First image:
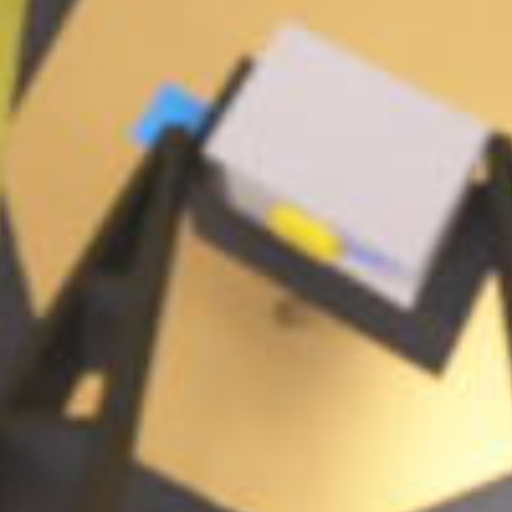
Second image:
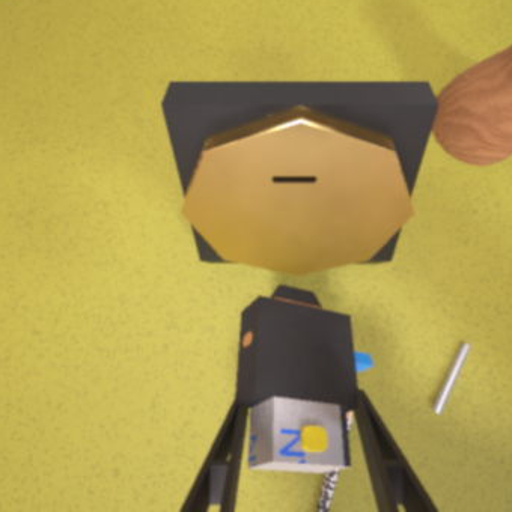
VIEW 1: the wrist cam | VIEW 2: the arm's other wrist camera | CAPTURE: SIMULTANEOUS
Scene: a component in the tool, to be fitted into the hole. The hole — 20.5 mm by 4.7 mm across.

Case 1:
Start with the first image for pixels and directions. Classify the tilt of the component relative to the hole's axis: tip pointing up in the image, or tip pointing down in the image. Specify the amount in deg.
down, 5°

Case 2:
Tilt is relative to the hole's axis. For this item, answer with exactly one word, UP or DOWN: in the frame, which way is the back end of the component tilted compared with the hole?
UP

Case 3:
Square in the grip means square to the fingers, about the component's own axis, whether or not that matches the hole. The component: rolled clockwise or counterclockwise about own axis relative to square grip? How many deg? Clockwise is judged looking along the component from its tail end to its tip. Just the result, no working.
clockwise, 28°

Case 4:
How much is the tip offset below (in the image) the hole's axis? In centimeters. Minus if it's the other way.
+0.2

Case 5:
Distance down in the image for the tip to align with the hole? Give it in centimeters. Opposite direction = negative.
-0.2

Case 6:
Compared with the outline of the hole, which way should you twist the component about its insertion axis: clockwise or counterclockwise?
Twist it counterclockwise.

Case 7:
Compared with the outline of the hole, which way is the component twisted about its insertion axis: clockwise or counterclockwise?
It's twisted clockwise.

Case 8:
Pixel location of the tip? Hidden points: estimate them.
(341, 270)

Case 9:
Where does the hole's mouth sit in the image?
(337, 315)

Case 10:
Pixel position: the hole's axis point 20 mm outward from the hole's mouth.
(338, 296)

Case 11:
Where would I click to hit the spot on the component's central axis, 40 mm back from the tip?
(346, 171)

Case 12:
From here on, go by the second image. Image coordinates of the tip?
(295, 289)

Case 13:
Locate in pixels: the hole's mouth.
(294, 179)

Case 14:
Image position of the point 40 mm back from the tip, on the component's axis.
(298, 424)

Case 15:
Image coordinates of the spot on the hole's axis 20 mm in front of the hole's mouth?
(294, 214)

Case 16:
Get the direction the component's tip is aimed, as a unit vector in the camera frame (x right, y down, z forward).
[0.00, -0.73, 0.68]

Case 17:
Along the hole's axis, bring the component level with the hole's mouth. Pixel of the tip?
(294, 176)

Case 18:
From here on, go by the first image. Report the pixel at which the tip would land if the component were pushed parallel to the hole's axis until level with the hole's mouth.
(337, 327)
